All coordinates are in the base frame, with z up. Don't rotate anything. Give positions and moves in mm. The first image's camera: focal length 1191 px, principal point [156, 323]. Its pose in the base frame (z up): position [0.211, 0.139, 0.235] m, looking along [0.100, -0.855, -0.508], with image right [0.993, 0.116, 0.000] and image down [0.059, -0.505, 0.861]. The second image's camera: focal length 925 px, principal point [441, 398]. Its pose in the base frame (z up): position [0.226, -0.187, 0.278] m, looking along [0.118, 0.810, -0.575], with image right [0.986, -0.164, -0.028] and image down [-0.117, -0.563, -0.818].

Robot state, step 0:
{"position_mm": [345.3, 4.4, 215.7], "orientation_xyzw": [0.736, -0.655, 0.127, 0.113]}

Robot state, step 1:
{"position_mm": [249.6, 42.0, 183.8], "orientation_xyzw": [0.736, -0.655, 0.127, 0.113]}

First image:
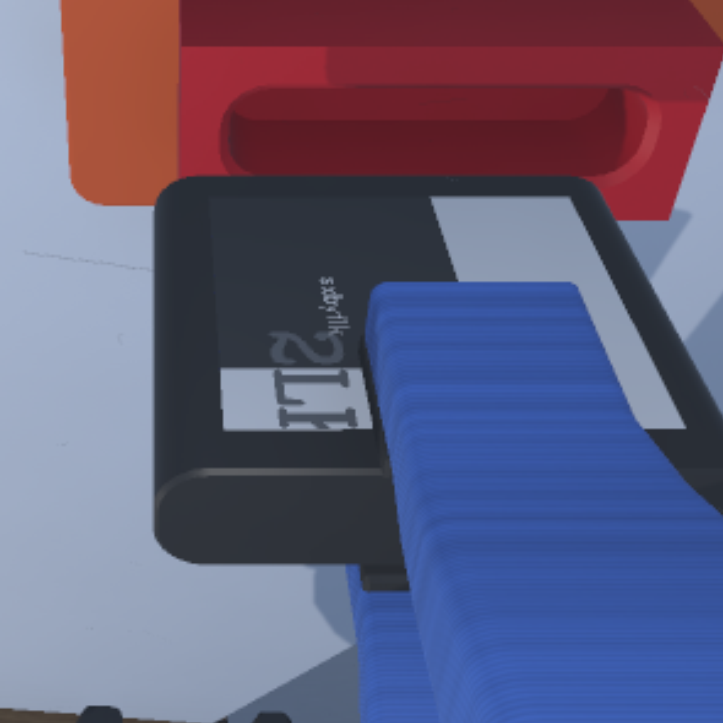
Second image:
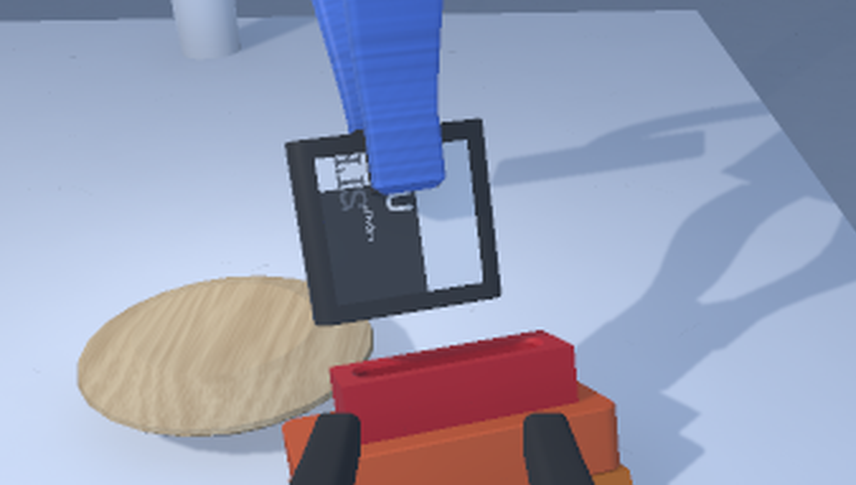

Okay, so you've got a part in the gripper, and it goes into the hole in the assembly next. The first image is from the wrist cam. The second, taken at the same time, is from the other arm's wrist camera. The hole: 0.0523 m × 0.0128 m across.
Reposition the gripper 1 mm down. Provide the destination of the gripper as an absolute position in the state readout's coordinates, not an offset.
[249.6, 42.0, 182.8]

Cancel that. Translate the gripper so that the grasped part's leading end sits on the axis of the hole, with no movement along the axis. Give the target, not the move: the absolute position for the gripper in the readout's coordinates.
[259.1, 44.6, 183.3]

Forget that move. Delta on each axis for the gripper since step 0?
[-95.7, 37.6, -31.9]
